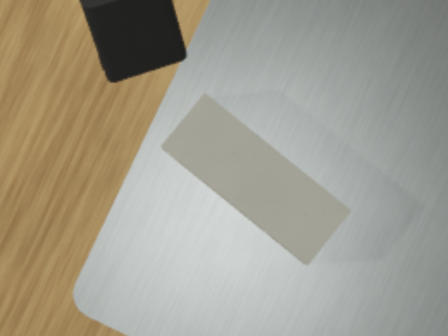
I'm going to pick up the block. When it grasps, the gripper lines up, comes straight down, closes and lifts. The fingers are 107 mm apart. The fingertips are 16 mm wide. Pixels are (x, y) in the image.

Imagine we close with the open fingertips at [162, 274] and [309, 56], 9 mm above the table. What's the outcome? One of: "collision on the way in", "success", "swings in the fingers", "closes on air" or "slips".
success
